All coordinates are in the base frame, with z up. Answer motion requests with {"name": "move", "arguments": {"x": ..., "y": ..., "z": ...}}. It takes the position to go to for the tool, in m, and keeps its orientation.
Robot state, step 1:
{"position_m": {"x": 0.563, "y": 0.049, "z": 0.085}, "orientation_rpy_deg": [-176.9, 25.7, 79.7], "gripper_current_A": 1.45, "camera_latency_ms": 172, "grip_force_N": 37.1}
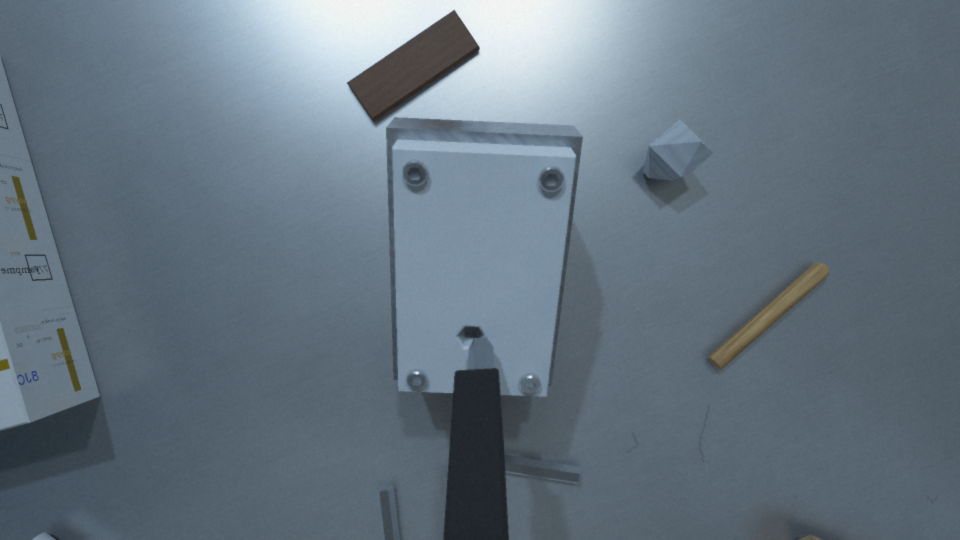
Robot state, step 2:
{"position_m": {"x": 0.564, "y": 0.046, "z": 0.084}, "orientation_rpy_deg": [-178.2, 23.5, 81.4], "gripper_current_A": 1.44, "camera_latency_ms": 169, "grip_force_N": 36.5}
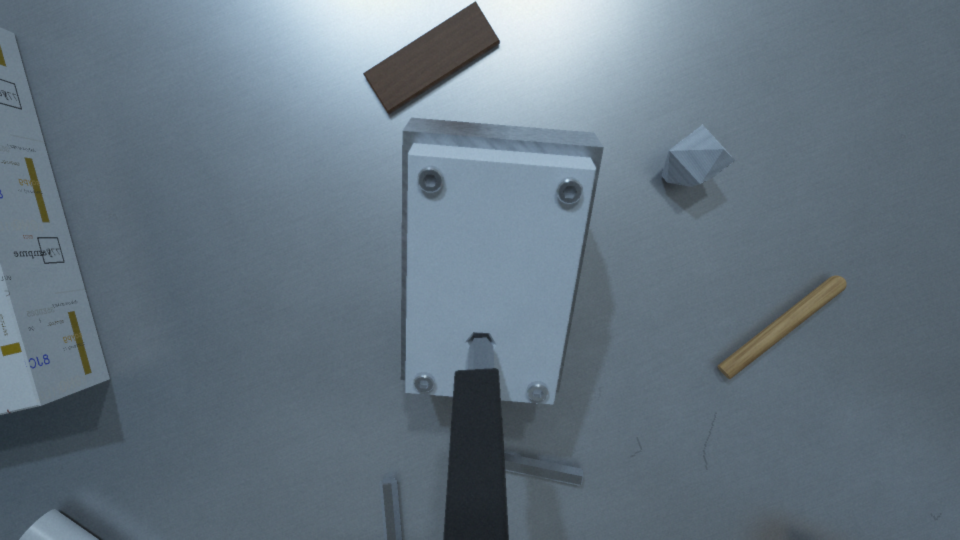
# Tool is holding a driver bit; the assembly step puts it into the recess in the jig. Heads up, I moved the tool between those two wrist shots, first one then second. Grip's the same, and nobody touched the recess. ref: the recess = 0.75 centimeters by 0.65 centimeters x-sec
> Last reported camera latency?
169 ms
